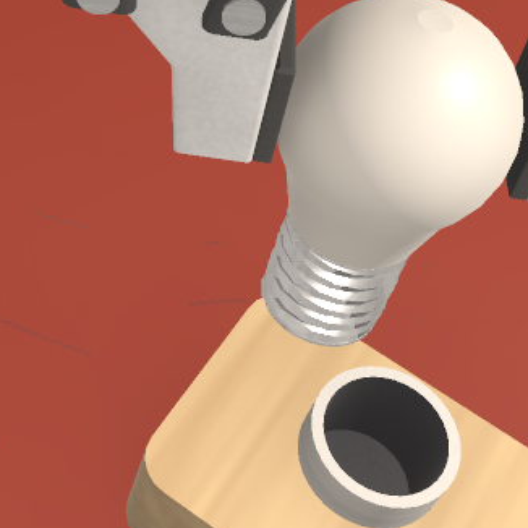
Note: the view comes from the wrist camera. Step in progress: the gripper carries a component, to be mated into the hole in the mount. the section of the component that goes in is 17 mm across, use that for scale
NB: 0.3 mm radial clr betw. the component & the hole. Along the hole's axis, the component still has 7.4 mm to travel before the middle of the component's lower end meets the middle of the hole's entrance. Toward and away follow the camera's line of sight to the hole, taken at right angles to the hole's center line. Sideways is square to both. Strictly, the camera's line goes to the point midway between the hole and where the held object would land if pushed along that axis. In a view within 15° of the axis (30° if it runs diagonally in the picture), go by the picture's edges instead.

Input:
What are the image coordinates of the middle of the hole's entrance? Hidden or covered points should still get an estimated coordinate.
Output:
[386, 434]
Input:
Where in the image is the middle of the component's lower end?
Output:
[319, 300]
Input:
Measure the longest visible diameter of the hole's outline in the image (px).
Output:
134 px
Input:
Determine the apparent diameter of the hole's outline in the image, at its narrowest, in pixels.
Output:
108 px
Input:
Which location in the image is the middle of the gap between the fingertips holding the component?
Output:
[386, 139]
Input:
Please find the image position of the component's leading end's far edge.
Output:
[341, 267]
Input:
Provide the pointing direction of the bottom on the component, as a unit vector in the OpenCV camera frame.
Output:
[-0.14, 0.70, 0.70]
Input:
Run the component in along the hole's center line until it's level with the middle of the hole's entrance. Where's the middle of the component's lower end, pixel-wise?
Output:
[305, 327]
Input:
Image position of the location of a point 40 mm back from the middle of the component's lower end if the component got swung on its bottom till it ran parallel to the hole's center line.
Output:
[411, 117]
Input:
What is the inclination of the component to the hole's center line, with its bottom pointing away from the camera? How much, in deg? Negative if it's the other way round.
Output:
-6.6
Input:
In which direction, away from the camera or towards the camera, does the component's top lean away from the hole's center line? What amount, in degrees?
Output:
away, 6.6 degrees
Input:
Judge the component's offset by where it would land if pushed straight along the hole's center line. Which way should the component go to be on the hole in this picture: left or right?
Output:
right
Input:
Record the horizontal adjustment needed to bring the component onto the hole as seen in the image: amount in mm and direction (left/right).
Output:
16.8 mm right
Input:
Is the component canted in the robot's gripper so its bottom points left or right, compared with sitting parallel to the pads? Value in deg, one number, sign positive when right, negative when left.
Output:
-2.6
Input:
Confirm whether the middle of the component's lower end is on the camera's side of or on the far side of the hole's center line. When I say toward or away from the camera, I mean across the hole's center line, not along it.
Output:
far side
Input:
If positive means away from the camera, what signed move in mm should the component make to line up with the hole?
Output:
-8.2 mm
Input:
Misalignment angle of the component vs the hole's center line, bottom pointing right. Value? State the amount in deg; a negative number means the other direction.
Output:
+3.3
